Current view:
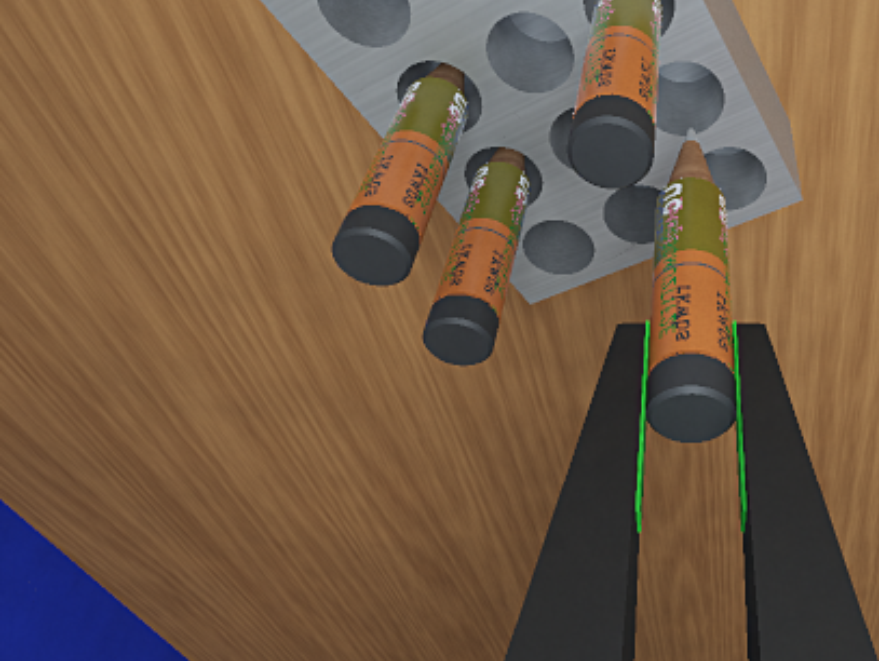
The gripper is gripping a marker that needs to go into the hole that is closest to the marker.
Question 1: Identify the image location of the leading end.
(691, 130)

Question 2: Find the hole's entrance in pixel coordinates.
(682, 99)

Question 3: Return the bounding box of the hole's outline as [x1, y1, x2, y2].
[641, 61, 724, 135]

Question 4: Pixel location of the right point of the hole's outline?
(724, 100)

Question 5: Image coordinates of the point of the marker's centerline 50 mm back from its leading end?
(691, 251)

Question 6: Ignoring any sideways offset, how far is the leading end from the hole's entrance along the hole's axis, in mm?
9.5 mm

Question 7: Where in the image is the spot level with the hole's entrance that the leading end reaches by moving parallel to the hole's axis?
(691, 112)

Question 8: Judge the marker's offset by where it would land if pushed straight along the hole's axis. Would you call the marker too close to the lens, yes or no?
No

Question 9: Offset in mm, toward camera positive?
-3.9 mm

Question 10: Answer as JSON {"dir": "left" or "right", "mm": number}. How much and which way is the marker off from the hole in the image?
{"dir": "right", "mm": 2.3}

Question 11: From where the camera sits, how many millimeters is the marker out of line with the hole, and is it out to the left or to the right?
2.3 mm, to the right

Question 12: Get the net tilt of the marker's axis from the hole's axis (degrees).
0°
